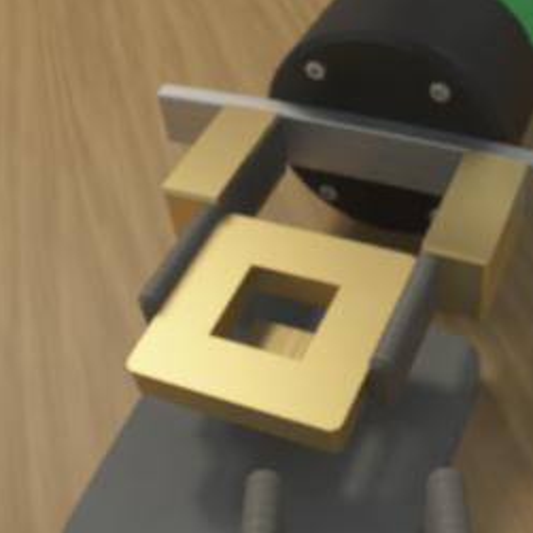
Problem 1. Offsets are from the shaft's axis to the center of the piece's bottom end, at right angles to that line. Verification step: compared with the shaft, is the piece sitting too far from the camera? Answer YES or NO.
YES
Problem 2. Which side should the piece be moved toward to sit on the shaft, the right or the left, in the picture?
left
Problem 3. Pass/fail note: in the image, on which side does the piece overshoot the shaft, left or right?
Right
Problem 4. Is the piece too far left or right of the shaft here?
right
